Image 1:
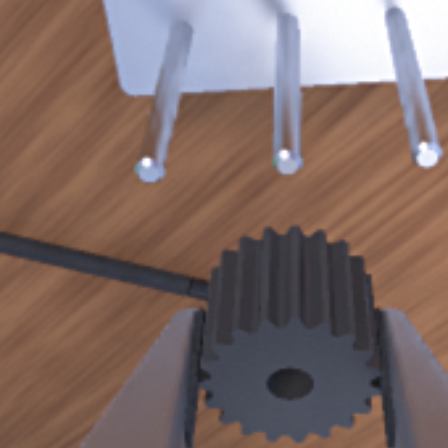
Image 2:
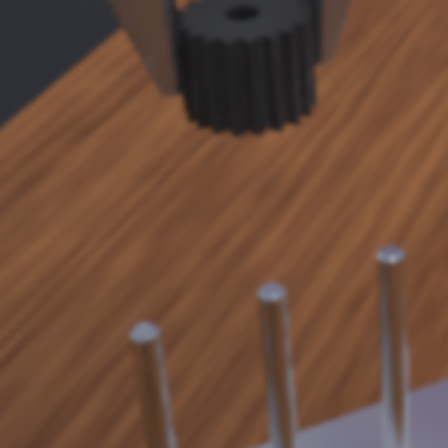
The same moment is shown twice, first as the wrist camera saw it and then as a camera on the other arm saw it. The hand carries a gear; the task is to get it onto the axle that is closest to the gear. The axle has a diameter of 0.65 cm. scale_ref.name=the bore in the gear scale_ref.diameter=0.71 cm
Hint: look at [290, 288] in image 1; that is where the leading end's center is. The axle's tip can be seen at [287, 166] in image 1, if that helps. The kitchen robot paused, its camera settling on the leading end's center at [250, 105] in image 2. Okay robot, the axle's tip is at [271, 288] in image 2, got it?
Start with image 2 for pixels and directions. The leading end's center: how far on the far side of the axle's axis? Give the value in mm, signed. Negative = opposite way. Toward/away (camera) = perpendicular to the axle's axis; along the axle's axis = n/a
4.9

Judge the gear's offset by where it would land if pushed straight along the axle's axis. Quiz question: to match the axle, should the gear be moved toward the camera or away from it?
Toward it
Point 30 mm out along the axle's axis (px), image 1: [287, 259]
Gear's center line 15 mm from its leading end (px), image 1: [290, 355]
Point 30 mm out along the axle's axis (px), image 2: [260, 170]
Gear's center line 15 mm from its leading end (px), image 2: [244, 39]
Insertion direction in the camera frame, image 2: [0.05, 0.86, 0.52]
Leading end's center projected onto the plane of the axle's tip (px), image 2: [265, 276]
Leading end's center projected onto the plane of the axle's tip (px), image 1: [290, 147]

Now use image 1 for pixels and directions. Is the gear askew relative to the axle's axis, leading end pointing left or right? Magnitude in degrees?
0°
